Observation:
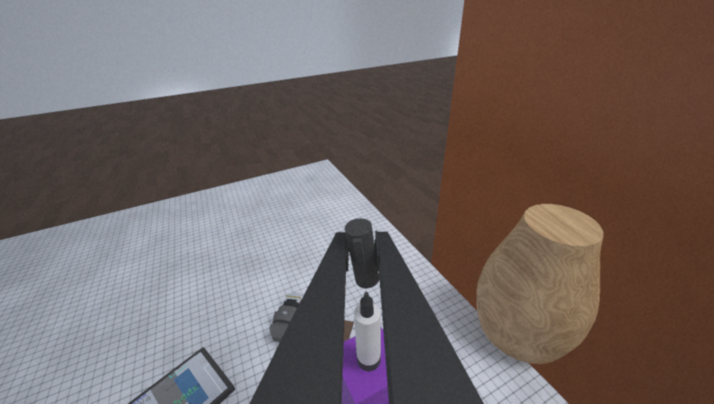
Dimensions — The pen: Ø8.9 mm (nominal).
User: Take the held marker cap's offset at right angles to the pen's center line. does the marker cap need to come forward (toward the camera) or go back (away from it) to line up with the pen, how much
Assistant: back, 12.2 mm
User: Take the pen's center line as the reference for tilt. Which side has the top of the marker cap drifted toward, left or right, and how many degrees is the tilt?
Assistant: Left, 5°
